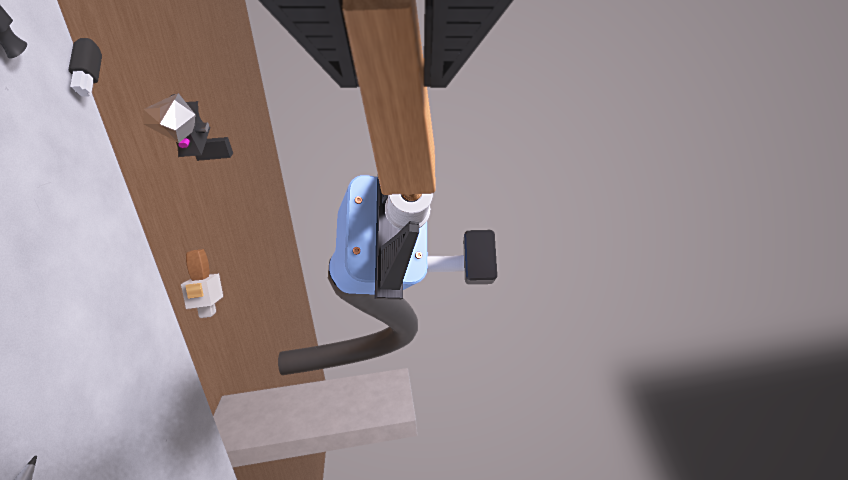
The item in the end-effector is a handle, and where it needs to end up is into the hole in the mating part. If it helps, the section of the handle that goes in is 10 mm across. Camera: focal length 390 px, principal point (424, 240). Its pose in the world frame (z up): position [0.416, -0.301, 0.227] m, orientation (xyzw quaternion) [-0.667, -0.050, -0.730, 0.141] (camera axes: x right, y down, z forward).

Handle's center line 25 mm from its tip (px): (407, 165)
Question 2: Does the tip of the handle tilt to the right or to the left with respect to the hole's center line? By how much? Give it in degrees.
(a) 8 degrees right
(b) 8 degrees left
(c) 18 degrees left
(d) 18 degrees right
a
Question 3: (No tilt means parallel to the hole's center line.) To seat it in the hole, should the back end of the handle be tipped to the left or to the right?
right
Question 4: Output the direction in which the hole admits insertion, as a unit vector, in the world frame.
[1.00, 0.00, -0.03]
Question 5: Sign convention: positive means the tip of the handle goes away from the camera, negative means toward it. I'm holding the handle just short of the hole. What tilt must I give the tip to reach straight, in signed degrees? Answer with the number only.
-2
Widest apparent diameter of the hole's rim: 21 px
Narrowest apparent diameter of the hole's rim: 19 px
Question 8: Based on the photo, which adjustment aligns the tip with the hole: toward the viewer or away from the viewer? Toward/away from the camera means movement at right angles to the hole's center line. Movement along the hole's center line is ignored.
Away
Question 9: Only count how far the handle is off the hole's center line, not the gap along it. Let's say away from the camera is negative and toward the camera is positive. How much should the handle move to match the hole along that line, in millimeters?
-10.6 mm
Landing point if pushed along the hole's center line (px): (408, 211)
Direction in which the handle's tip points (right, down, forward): [0.04, 0.27, 0.96]
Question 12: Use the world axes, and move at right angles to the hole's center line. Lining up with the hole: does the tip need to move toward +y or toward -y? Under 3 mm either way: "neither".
+y
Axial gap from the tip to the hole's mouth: 26.0 mm
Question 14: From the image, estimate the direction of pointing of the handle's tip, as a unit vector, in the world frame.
[0.99, -0.01, 0.11]
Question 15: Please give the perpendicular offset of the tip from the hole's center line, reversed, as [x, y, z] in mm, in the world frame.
[0.1, 10.3, 2.6]
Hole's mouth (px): (410, 192)
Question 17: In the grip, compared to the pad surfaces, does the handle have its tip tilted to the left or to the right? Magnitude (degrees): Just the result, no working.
Right, 3 degrees
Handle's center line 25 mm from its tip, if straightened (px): (416, 164)
